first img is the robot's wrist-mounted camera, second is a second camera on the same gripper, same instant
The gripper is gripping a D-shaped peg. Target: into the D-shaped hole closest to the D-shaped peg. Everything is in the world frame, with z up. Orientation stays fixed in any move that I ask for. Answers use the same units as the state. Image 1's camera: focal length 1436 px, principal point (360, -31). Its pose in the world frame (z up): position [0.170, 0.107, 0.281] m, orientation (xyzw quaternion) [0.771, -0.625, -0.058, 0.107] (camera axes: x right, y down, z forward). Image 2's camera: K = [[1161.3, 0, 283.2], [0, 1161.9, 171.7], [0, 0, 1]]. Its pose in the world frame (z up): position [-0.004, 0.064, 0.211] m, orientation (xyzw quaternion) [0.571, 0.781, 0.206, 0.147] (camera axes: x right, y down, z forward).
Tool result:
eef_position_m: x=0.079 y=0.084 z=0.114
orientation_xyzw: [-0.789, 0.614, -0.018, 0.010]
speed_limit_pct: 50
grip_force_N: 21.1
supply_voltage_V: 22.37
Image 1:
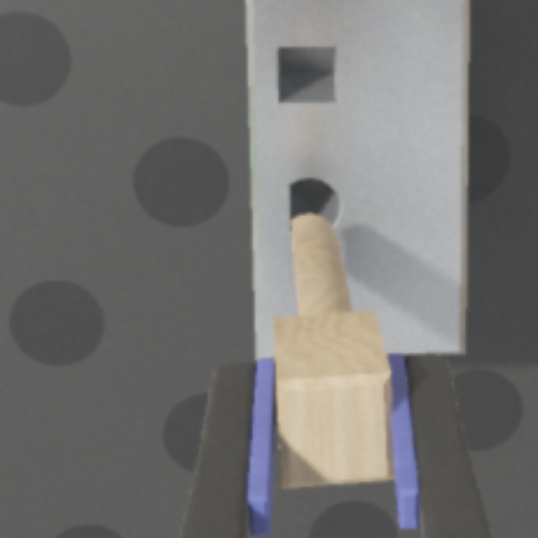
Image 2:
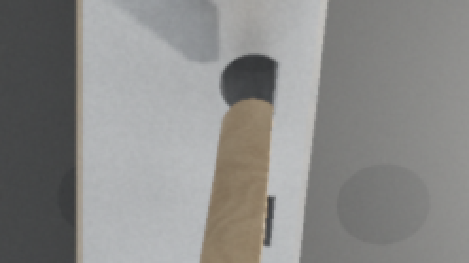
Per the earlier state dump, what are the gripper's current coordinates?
x=0.079 y=0.084 z=0.114
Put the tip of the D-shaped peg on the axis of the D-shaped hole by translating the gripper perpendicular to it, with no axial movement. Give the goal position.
x=0.079 y=0.084 z=0.114
